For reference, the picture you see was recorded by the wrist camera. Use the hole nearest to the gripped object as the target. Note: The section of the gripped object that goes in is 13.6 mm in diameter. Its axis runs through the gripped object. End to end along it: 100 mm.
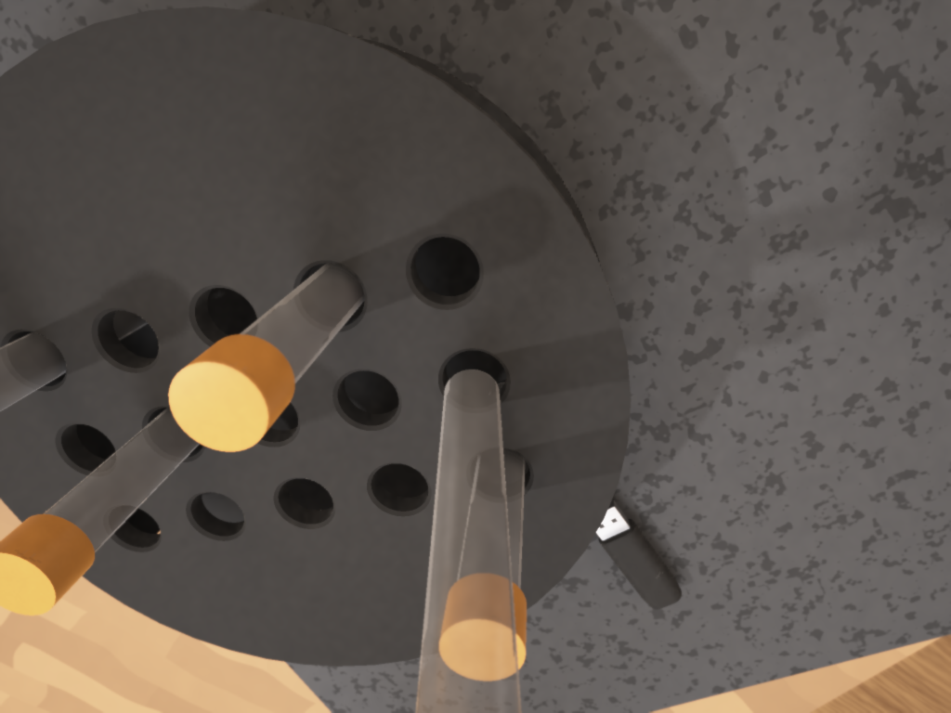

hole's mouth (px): (474, 381)
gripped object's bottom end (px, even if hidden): (471, 391)
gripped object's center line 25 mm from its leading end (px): (471, 452)
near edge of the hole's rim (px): (480, 352)
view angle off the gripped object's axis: 31.3°
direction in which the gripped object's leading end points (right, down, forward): [0.00, -0.47, 0.88]
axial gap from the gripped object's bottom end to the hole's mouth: 4 mm
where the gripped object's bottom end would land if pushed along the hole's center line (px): (473, 384)

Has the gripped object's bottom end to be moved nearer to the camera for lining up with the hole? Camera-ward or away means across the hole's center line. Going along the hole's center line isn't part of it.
yes

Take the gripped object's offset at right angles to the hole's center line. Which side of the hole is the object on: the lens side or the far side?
the far side

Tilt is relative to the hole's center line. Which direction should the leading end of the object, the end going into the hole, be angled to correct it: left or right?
right

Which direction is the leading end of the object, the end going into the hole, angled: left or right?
left

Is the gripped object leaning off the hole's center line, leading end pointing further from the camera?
no

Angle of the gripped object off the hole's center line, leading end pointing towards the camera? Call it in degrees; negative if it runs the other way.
2.4
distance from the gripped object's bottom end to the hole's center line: 1 mm
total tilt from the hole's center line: 6.6°
